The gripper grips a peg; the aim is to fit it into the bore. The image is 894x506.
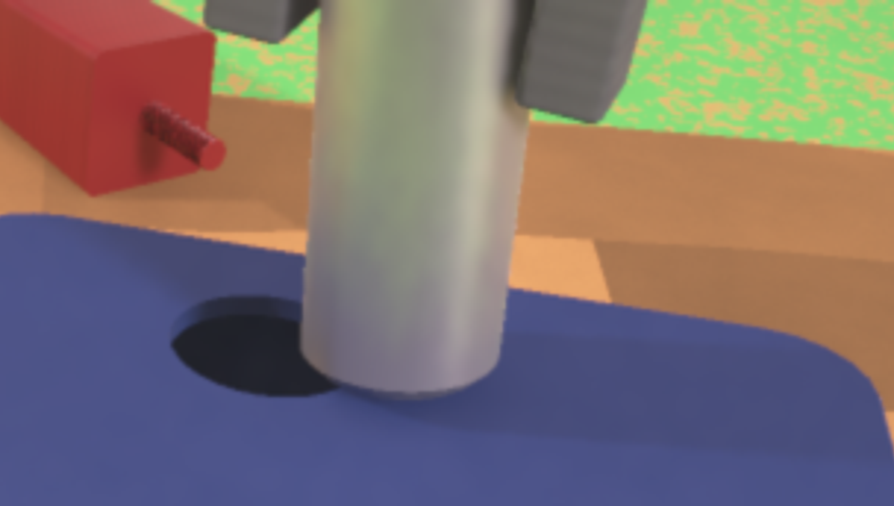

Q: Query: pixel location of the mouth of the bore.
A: (268, 344)
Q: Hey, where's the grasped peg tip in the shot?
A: (398, 362)
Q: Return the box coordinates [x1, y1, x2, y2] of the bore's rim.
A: [169, 295, 366, 397]
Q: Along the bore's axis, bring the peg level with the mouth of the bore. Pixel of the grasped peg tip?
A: (396, 372)
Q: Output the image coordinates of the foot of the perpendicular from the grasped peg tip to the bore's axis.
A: (269, 334)
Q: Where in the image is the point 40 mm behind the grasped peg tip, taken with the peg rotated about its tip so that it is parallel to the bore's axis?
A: (467, 29)
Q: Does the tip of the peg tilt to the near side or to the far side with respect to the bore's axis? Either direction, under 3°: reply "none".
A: Near side
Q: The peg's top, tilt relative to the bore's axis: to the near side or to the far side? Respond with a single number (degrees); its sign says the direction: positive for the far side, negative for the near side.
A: 4
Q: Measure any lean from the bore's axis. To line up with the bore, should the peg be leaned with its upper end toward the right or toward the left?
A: Its upper end should be leaned toward the right.
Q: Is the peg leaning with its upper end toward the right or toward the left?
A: Its upper end is leaning toward the left.
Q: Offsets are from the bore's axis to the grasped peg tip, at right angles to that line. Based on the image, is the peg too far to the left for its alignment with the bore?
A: No
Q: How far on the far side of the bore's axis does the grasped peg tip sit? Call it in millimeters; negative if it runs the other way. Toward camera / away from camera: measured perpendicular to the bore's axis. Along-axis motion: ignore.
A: -1.7
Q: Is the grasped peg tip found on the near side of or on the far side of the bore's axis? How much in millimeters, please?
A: Near side, 1.7 mm
